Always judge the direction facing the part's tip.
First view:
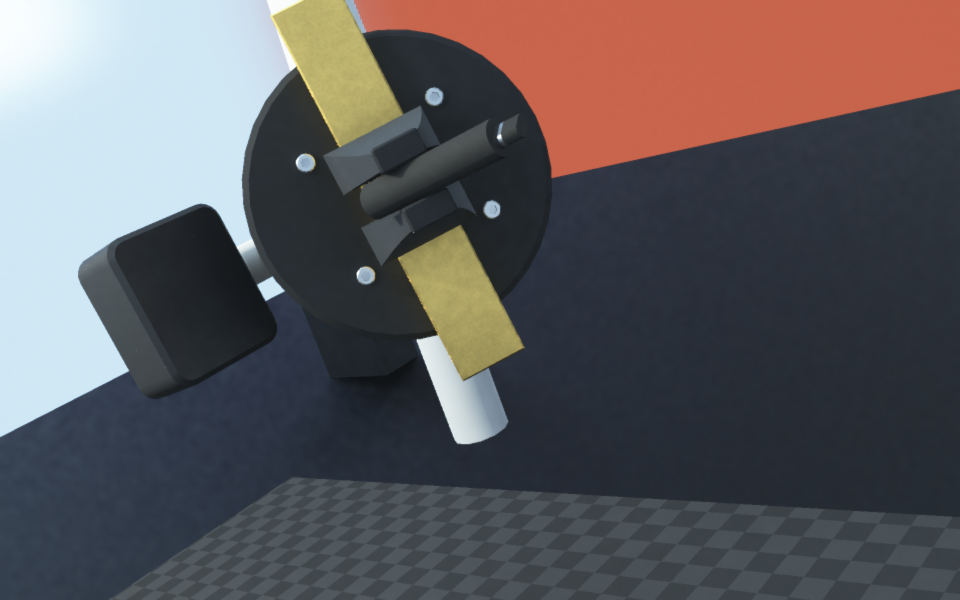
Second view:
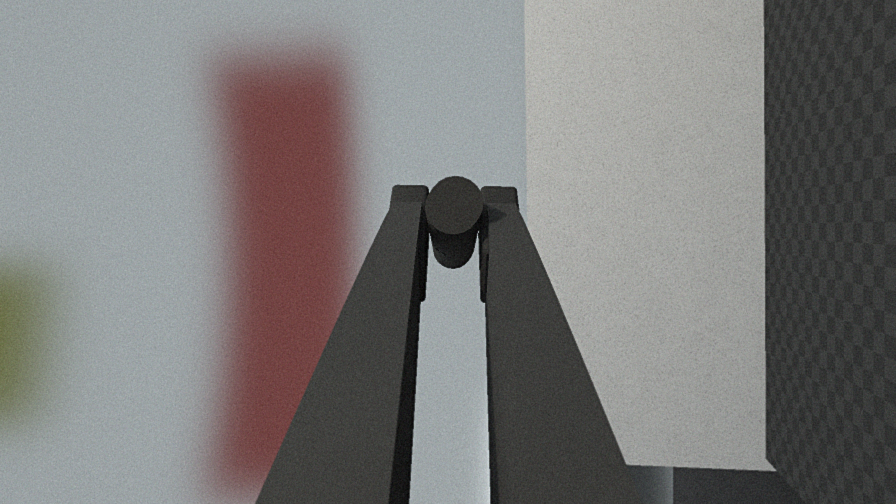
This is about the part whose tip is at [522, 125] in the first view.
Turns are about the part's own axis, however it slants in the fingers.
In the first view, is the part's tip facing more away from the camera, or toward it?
toward
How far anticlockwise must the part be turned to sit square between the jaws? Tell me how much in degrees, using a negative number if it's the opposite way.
-32
